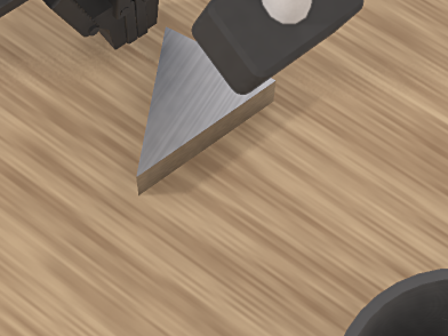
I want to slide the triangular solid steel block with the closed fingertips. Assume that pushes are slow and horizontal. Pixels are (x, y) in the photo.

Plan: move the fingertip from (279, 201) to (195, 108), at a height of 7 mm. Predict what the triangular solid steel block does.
It slides along with almost no turn.
